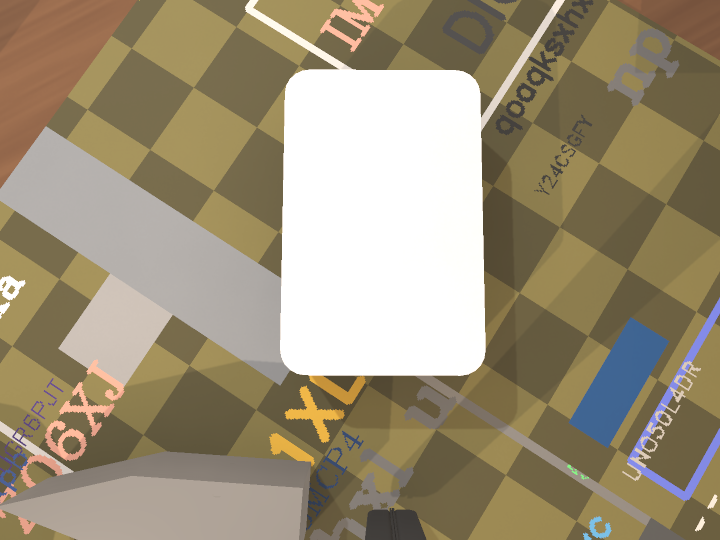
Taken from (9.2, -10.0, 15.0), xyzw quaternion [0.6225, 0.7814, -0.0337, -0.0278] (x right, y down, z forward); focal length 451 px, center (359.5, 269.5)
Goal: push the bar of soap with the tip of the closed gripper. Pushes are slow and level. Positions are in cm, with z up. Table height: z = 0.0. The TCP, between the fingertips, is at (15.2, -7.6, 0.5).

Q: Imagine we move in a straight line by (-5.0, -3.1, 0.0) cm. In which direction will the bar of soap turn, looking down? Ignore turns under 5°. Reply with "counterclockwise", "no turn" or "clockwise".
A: clockwise
